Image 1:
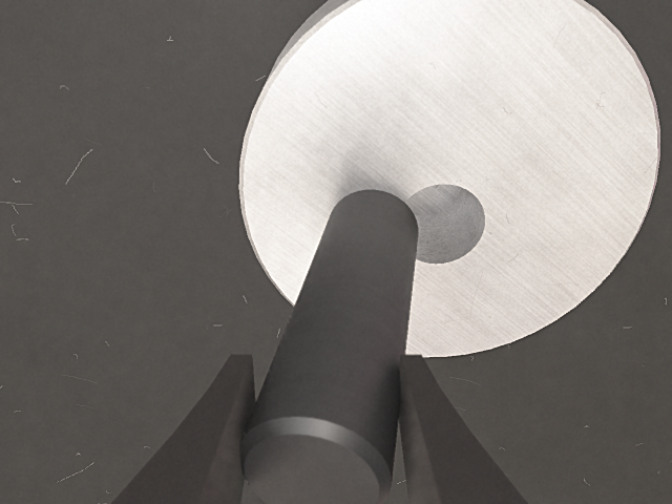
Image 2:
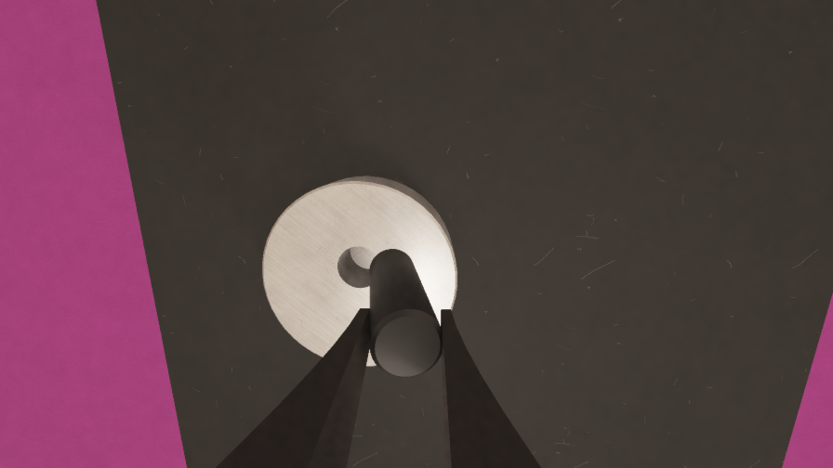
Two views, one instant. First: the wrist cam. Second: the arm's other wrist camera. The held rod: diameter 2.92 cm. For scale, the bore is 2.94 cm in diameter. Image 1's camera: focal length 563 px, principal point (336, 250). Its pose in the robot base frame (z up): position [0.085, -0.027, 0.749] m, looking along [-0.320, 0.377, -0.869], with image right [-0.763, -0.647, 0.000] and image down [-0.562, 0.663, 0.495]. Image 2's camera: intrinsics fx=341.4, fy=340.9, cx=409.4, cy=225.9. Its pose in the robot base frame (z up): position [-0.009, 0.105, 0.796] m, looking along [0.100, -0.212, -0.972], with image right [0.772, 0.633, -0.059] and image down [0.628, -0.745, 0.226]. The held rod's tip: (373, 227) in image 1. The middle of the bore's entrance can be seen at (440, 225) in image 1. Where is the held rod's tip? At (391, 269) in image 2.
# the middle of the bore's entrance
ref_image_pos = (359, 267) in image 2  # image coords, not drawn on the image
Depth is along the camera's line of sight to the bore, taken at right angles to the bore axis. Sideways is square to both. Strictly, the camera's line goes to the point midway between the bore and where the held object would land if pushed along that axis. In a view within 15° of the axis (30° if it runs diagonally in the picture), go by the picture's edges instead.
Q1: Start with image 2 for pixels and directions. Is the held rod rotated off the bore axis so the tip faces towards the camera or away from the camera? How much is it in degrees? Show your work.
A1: Tip at (391, 269)
50 mm back along its center line: (398, 299)
If it were straight, that would be at (381, 303)
The difference has a component of 9.7 px towards the camera
At about 1.8 px/mm, that's 9.7 / 1.8 = 5.4 mm
Its rear end leans asin(5.4 / 50) = 6° that way, so its tip points away from the camera
Final answer: Away, 6 degrees
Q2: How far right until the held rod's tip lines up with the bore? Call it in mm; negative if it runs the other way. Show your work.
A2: Tip at (391, 269), bore at (359, 267)
Gap along the axis ≈ 2.4 mm
Pushed straight in, it lands at (392, 268)
Its miss has a component of 30.4 px right
Scale that way ≈ 1.51 px/mm
Offset = 30.4 / 1.51 = 20.1 mm
Final answer: -20.1
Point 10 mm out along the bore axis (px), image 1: (445, 240)
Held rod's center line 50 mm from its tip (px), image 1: (349, 324)
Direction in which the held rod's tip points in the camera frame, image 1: [0.17, -0.52, 0.84]
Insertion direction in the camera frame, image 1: [0.00, -0.49, 0.87]
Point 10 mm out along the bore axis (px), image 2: (356, 272)
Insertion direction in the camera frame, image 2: [0.06, -0.23, 0.97]
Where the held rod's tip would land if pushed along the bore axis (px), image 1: (373, 224)
